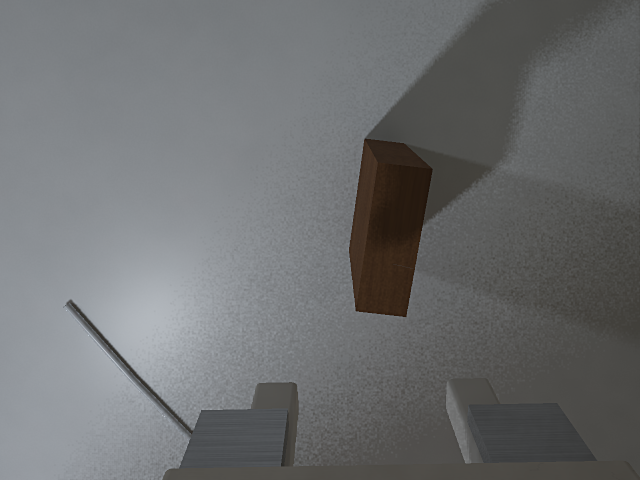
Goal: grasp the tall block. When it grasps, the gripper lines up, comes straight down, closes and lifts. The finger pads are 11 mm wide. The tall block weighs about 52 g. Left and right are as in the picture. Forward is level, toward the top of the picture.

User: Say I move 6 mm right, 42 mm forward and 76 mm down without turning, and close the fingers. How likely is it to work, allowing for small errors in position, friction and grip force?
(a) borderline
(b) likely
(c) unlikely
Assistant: b

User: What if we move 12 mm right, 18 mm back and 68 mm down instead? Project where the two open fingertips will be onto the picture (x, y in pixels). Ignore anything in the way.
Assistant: (335, 343) and (437, 340)

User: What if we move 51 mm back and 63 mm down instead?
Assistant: (307, 416) and (407, 414)
